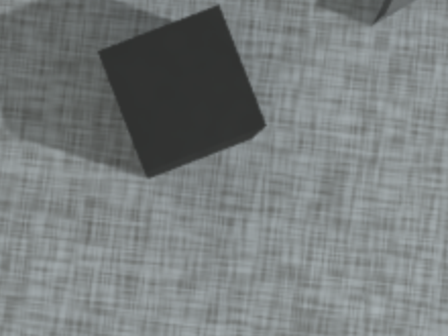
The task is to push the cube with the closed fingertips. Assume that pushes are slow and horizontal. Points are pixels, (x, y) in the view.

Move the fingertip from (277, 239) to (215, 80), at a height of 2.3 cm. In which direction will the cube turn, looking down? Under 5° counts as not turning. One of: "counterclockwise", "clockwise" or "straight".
counterclockwise

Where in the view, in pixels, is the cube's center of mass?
(181, 98)

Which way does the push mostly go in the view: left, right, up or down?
up
